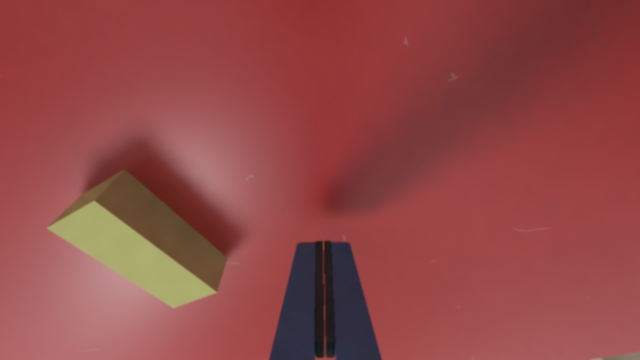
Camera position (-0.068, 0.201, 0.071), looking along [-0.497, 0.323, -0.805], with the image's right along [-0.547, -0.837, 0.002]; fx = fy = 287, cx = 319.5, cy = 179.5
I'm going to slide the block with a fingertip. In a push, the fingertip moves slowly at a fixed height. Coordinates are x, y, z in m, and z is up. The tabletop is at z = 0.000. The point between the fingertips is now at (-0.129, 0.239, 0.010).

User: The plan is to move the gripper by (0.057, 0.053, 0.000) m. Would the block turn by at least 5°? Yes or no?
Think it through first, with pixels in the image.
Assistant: The push goes from (323, 249) to (52, 206).
In the image, it goes mostly left.
The center of mass is at (151, 245). Projected to the push's height, it's at (147, 252).
The push's line passes above the center of mass.
Pushing left, above the center of mass, turns it counterclockwise.
Answer: Yes
